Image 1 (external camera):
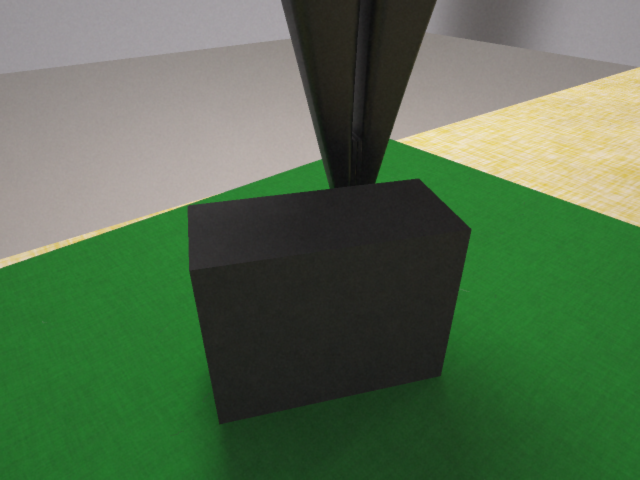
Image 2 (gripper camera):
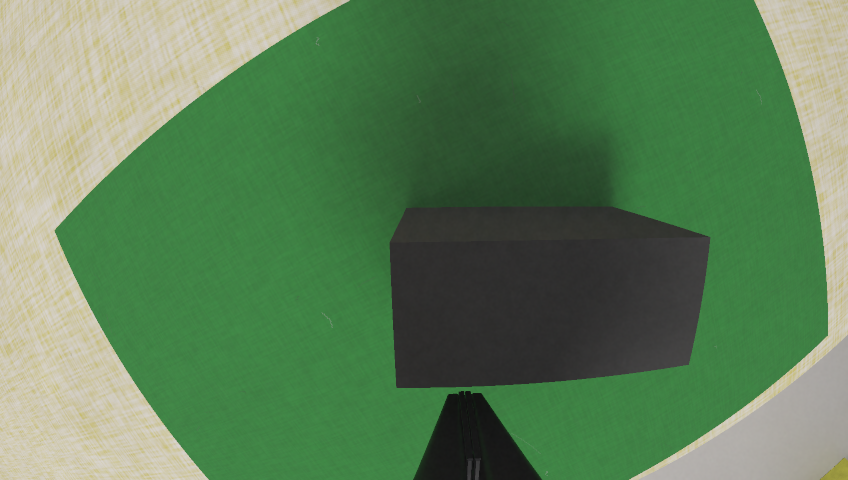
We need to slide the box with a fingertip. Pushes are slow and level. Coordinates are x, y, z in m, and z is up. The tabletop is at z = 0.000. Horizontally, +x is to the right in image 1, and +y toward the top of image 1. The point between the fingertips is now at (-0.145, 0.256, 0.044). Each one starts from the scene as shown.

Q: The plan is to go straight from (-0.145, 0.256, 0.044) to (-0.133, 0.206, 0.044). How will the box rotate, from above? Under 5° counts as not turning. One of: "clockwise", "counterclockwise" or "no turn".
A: clockwise

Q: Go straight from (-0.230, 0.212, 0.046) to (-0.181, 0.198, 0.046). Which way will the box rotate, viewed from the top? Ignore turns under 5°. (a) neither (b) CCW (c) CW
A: b

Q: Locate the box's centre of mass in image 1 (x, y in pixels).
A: (322, 296)

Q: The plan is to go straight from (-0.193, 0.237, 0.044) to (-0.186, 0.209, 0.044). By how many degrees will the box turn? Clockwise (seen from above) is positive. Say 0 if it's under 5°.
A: -21

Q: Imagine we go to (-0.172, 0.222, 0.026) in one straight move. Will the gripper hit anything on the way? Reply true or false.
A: true

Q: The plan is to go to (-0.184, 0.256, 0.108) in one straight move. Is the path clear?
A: Yes

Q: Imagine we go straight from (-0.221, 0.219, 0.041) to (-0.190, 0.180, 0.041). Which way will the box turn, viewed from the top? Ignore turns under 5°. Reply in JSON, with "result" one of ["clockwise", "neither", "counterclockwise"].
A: {"result": "counterclockwise"}

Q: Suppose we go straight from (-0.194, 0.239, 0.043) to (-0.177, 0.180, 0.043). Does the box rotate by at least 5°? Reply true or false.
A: true

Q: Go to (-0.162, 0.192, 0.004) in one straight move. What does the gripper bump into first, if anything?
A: The box
